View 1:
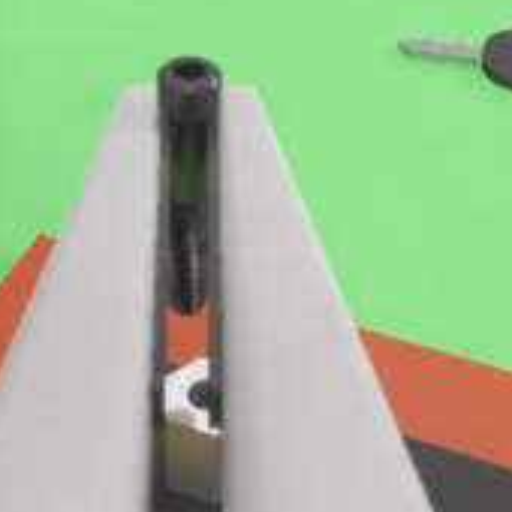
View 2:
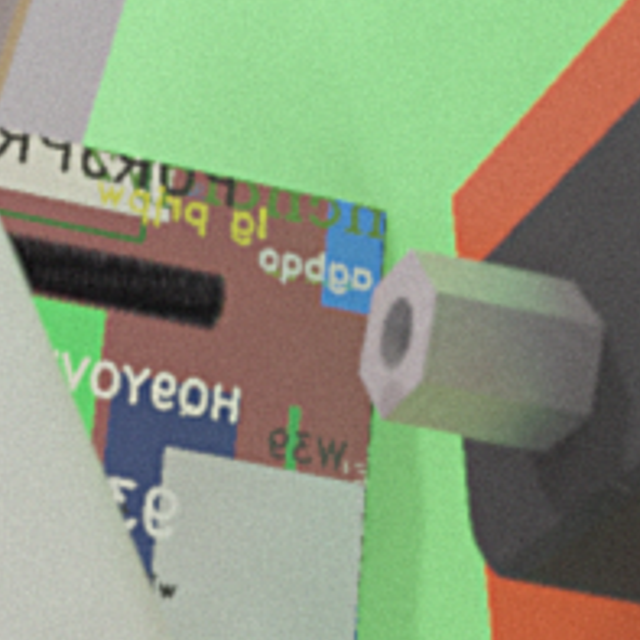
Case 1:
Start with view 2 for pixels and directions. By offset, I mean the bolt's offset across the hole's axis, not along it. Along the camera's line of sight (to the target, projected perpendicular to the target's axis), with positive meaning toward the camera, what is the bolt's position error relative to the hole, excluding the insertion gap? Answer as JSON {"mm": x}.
{"mm": -4}

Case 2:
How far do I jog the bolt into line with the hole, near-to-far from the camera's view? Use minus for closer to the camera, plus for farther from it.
-4 mm

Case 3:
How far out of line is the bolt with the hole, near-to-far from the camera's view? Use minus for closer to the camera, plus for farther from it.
+4 mm
